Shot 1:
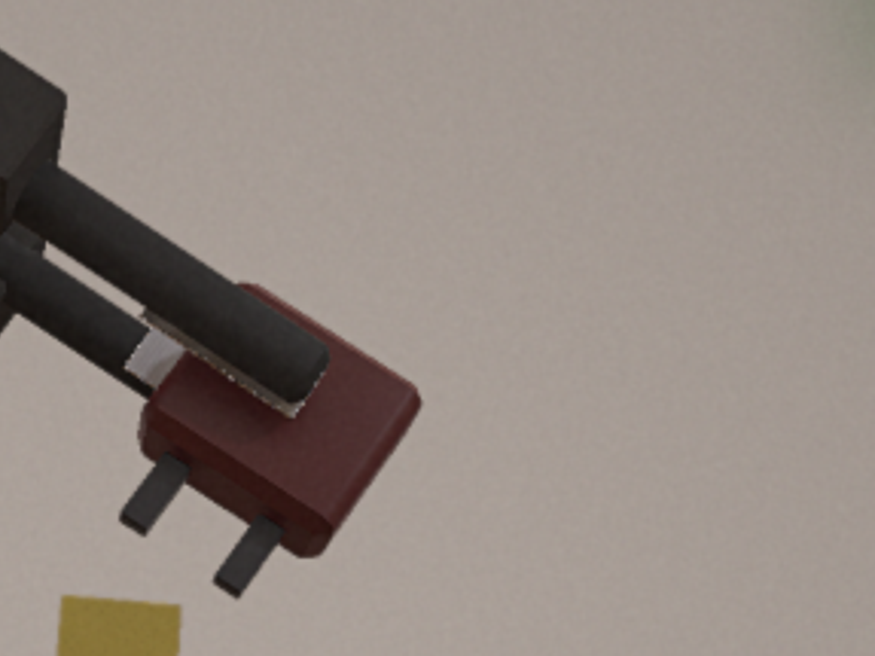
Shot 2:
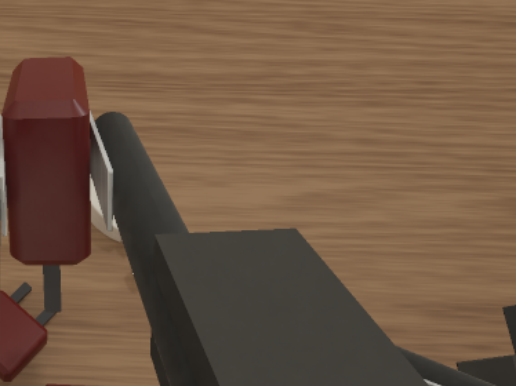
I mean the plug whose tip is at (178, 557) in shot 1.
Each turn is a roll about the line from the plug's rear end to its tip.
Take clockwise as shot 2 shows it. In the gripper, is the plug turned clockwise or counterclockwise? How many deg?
Clockwise, 4 degrees
